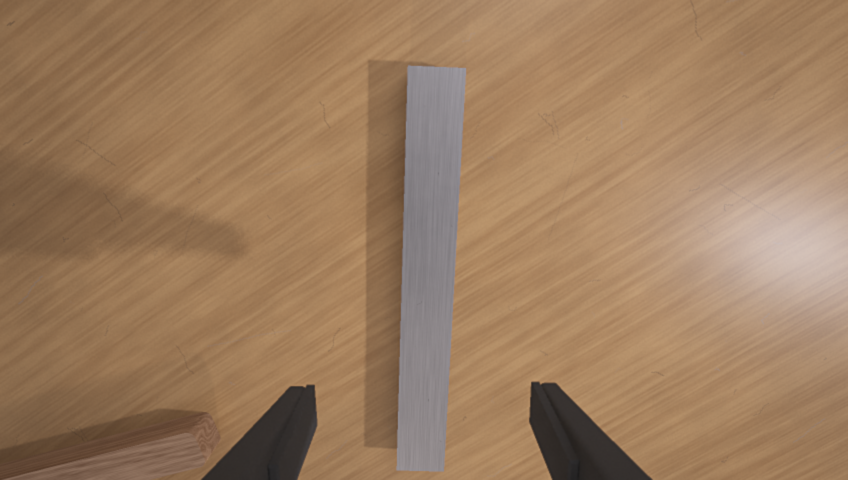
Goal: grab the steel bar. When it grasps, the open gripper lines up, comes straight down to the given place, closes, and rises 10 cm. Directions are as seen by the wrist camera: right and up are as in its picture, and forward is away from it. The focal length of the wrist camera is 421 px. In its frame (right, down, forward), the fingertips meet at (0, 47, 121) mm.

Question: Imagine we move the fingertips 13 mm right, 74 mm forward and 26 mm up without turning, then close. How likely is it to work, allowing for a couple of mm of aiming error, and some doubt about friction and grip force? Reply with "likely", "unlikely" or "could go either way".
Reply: unlikely

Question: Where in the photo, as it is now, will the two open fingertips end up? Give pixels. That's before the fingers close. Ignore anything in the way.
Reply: (385, 285) and (516, 284)

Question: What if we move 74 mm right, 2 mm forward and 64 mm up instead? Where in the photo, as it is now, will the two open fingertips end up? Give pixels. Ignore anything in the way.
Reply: (573, 181) and (782, 179)

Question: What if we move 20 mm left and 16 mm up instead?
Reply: (245, 346) and (458, 344)
